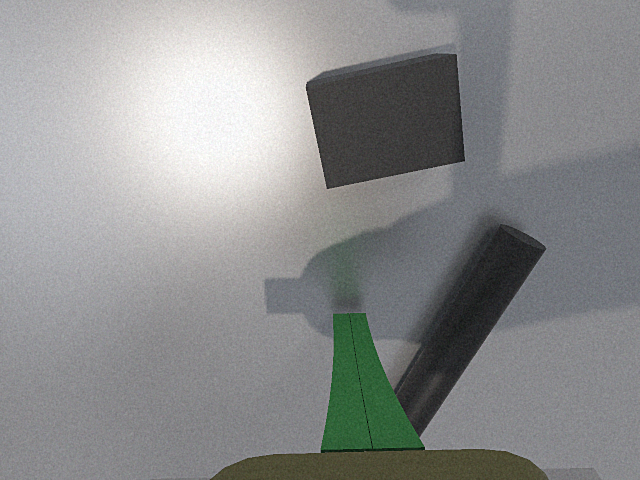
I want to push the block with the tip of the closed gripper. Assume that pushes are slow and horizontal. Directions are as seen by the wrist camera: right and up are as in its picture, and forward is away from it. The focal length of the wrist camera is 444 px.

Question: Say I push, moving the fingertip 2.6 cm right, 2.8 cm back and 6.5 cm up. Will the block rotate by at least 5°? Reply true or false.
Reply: true
